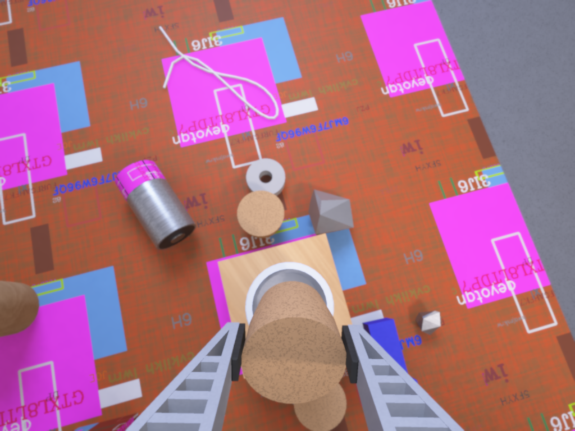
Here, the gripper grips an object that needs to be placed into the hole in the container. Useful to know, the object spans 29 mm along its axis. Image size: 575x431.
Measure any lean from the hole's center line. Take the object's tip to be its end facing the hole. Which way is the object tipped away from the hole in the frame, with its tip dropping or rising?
rising

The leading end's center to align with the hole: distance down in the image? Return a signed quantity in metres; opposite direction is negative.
-0.0012

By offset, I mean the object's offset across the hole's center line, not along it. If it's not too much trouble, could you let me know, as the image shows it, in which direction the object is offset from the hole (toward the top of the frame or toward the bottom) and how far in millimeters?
Toward the bottom of the frame, 1.2 mm

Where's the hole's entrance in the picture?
(289, 306)

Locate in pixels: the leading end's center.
(291, 310)

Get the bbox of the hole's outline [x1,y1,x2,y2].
[252, 269, 326, 345]

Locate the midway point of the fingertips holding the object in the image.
(293, 333)

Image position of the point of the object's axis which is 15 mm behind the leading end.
(292, 334)

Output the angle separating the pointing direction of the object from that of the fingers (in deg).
5

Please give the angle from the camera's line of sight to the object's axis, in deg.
33

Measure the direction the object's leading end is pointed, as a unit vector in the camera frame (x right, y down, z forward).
[-0.02, -0.32, 0.95]

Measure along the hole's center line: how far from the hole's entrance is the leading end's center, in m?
Hard to tell when looking along the axis: probably 0.0060 to 0.0230 m. A look from the side would settle it.

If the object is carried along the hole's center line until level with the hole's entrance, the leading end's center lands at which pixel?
(290, 309)

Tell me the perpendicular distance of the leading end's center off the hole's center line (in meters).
0.0012
